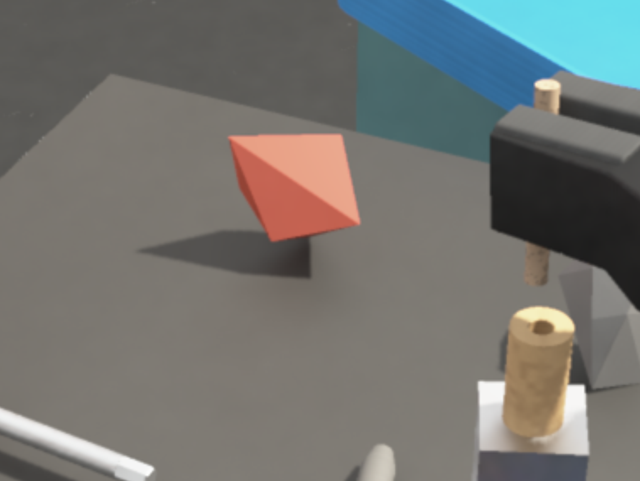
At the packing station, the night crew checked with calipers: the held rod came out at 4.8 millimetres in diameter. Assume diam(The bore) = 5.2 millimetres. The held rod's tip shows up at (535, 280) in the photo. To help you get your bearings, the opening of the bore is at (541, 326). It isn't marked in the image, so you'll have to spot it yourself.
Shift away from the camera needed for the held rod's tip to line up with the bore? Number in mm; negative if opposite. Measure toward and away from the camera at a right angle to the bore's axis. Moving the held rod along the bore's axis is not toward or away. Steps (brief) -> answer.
Bottom at (535, 280), bore at (541, 326)
Gap along the axis ≈ 11.2 mm
Pushed straight in, it lands at (531, 323)
Its miss has a component of 2.6 px further from the camera
Scale that way ≈ 2.88 px/mm
Offset = 2.6 / 2.88 = 0.9 mm
Answer: -0.9

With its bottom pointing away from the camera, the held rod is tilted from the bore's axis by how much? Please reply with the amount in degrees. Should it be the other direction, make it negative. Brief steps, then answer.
Bottom at (535, 280)
30 mm back along its center line: (543, 149)
If it were straight, that would be at (547, 159)
The difference has a component of 10.5 px further from the camera
At about 2.72 px/mm, that's 10.5 / 2.72 = 3.9 mm
Its upper end leans asin(3.9 / 30) = 7° that way, so its bottom points nearer to the camera
Answer: -7

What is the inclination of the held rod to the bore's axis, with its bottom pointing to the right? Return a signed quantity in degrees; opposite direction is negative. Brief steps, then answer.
Bottom at (535, 280)
30 mm back along its center line: (543, 149)
If it were straight, that would be at (547, 159)
The difference has a component of 4.7 px to the left
At about 5.1 px/mm, that's 4.7 / 5.1 = 0.9 mm
Its upper end leans asin(0.9 / 30) = 2° that way, so its bottom points to the right
Answer: +2

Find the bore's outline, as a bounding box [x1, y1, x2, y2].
[529, 319, 554, 334]

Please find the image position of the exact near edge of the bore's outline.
(540, 334)

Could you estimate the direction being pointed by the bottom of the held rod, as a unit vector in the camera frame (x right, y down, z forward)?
[0.05, 0.85, 0.53]

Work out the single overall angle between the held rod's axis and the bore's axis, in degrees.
8 degrees
